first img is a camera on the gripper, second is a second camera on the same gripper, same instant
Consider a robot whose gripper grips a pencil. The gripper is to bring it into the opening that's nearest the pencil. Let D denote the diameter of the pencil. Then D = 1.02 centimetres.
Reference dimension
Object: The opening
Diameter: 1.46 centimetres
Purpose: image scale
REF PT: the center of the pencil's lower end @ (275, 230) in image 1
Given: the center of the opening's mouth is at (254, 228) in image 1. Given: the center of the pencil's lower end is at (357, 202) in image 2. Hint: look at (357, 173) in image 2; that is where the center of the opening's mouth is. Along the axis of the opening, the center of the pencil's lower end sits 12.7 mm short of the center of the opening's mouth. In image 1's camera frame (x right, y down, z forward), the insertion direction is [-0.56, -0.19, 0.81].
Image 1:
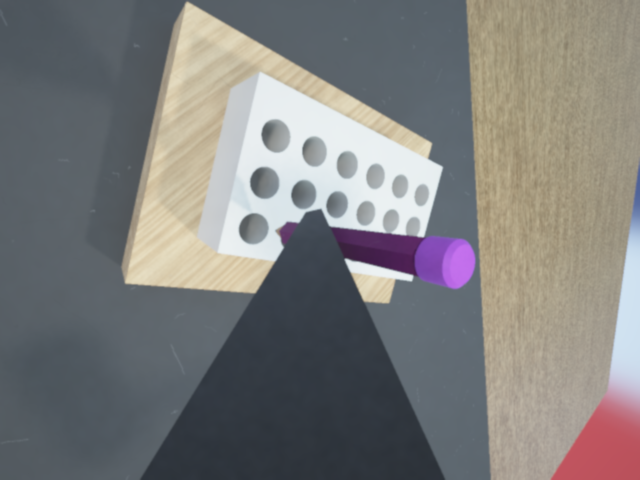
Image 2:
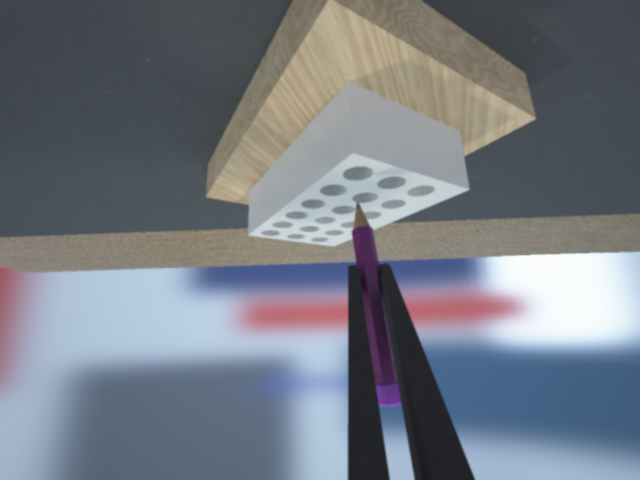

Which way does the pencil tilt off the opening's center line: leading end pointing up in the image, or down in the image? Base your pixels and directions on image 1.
Down
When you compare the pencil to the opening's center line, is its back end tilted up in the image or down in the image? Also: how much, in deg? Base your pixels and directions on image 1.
Up, 4 degrees
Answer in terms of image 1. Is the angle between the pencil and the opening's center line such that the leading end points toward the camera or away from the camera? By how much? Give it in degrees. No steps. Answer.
Away, 3 degrees
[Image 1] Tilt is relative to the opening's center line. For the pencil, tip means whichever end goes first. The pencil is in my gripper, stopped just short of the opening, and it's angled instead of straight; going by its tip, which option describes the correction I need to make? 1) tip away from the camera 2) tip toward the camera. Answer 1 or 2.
2
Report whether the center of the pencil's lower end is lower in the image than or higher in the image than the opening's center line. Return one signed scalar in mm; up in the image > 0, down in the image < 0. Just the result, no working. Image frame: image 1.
2.8
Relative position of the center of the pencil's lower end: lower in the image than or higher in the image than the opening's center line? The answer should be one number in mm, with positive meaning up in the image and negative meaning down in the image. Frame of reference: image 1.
2.8
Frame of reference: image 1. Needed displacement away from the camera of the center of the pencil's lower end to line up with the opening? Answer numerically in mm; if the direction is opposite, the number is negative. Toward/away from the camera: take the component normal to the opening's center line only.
-3.9
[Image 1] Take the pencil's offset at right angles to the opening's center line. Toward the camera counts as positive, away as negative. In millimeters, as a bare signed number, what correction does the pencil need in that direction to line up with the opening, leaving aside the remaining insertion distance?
3.9
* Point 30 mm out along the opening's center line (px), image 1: (285, 241)
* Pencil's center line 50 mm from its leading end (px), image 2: (375, 308)
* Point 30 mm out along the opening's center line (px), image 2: (361, 234)
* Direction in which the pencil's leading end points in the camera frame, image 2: [-0.12, -0.96, 0.27]
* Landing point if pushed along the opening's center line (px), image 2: (356, 178)
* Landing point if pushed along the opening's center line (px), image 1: (263, 226)
